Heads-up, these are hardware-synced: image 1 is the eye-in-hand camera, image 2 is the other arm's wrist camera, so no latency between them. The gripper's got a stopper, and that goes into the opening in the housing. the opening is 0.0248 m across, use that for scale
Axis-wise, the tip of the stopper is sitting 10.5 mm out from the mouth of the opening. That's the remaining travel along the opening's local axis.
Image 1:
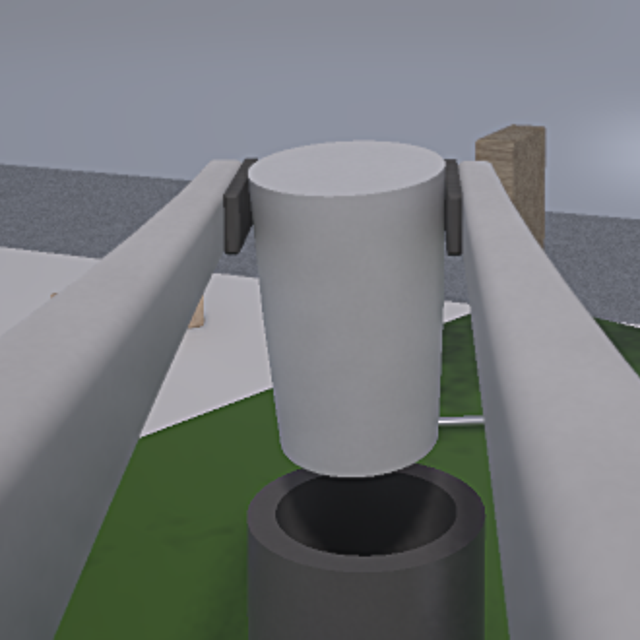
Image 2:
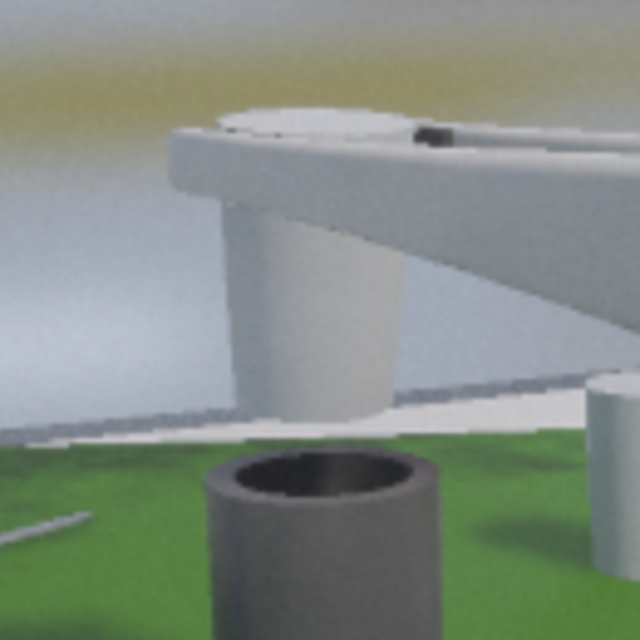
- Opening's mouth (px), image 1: (366, 509)
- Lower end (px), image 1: (359, 434)
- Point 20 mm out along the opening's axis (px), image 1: (366, 367)
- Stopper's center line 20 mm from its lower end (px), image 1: (352, 295)
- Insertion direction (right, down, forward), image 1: [0.00, 1.00, 0.08]
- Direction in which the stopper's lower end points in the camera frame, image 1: [0.04, 0.98, 0.19]
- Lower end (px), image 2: (313, 399)
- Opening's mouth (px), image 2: (322, 473)
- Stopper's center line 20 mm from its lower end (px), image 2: (315, 255)
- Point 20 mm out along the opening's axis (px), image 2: (318, 329)
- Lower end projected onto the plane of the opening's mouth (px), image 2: (316, 474)
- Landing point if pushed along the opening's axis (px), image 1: (359, 508)
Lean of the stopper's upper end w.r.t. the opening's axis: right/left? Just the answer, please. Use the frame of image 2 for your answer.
Right
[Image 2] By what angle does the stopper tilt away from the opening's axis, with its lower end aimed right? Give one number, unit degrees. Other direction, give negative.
-2
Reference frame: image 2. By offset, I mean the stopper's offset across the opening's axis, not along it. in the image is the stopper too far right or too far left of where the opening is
too far left
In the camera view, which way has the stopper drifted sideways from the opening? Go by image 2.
To the left
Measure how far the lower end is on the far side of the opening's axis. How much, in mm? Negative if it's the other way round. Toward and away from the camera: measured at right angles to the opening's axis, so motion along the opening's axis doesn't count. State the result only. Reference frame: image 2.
-0.4
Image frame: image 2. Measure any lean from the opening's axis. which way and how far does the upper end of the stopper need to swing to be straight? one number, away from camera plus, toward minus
+6°
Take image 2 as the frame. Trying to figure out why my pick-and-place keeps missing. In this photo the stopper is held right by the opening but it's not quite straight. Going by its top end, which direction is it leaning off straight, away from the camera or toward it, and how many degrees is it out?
Toward the camera, 6°
